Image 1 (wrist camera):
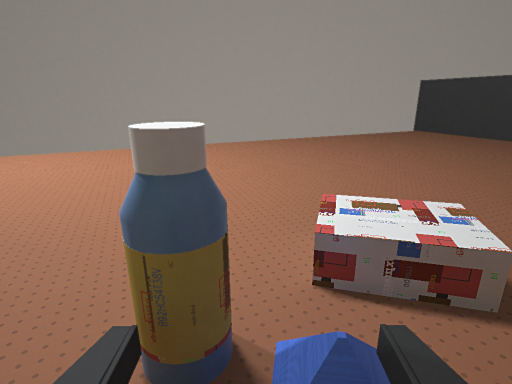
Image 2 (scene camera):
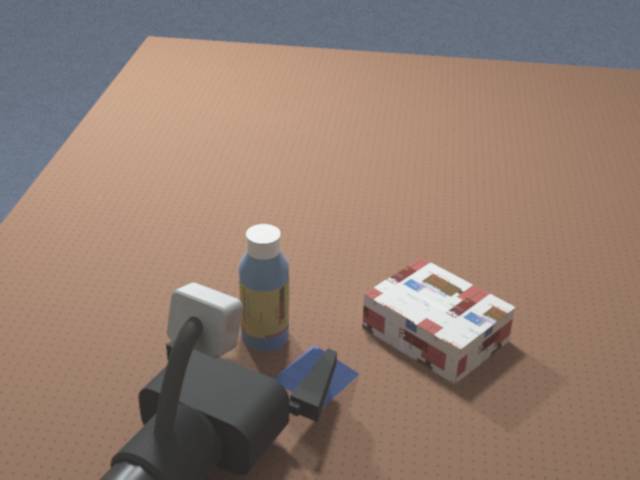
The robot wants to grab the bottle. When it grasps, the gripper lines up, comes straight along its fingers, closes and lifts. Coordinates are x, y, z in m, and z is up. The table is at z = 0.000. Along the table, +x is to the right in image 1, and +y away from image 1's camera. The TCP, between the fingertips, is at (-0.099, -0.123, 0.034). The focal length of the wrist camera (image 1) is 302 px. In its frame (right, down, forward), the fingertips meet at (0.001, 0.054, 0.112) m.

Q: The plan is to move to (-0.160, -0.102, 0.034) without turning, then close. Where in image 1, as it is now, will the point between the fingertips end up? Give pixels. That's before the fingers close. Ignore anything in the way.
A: (120, 301)

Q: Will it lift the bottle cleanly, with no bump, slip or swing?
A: No
